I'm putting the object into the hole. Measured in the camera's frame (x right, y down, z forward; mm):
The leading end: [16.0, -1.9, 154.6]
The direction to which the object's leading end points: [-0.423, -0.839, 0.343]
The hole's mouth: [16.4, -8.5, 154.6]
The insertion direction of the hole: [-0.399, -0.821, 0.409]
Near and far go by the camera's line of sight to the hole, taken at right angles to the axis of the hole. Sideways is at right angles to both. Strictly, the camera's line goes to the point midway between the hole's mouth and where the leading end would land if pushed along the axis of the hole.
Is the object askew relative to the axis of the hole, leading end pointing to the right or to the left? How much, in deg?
0°

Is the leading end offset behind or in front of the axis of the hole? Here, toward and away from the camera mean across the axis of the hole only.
Behind

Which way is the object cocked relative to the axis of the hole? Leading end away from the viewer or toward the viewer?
Toward

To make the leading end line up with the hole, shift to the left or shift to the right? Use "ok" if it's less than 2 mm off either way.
Right
